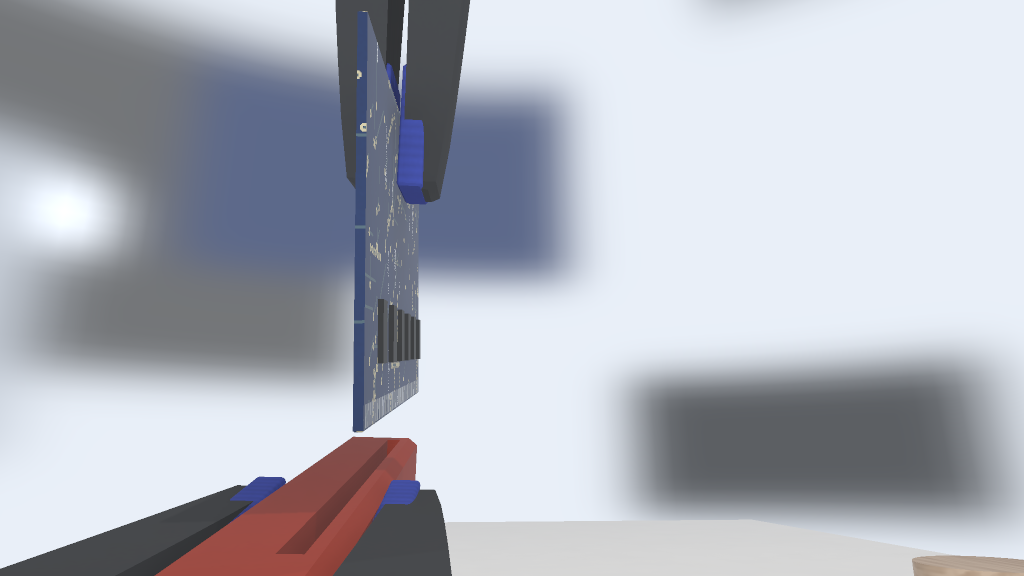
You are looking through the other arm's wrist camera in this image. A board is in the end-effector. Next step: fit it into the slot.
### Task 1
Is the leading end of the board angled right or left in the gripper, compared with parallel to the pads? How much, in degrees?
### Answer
right, 3 degrees
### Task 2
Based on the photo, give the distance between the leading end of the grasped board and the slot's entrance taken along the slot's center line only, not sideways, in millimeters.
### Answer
11.3 mm
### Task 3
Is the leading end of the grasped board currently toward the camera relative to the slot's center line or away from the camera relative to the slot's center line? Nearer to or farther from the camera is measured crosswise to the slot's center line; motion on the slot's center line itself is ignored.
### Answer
away
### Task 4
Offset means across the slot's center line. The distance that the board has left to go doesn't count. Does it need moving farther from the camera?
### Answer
No.
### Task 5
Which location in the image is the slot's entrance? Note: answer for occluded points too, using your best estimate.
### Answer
[362, 474]
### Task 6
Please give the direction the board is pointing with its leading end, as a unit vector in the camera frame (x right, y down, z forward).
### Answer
[0.01, 1.00, -0.10]
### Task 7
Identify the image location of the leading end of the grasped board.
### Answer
[396, 406]
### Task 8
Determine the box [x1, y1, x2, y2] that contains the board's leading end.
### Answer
[355, 393, 417, 430]
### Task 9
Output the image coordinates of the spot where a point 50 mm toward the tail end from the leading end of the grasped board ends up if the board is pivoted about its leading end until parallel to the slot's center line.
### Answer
[407, 186]
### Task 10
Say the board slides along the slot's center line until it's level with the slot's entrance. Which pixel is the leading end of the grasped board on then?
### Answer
[393, 457]
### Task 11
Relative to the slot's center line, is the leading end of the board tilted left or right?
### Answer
right
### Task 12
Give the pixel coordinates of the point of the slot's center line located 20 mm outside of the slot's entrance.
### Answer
[368, 368]
